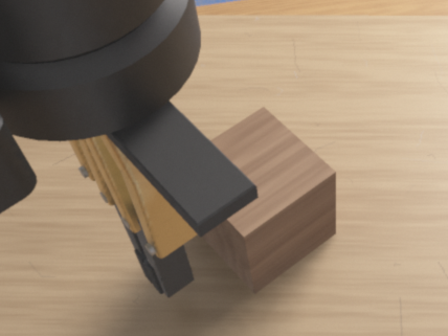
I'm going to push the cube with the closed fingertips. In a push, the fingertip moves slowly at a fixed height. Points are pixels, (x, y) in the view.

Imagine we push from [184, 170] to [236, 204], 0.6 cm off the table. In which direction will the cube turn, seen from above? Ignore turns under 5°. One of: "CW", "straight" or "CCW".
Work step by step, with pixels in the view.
In the view, it goes mostly right.
The center of mass is at [259, 200]. Projected to the push's height, it's at [262, 222].
The push's line passes through the center of mass.
Pushing right, through the center of mass, slides it with almost no turn.
Answer: straight
